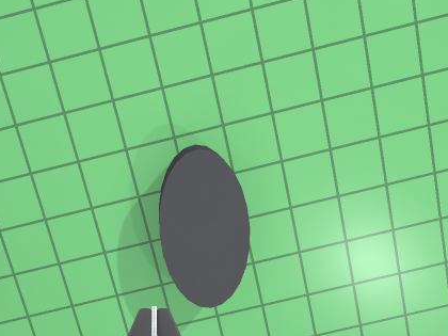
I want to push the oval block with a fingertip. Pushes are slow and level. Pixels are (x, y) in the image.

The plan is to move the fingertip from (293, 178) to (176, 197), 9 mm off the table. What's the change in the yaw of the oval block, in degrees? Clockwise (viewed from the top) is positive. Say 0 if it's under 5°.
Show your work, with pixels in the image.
In the image, it goes mostly left.
The center of mass is at (202, 226).
The push's line passes above the center of mass.
Pushing left, above the center of mass, turns it counterclockwise.
Answer: -43
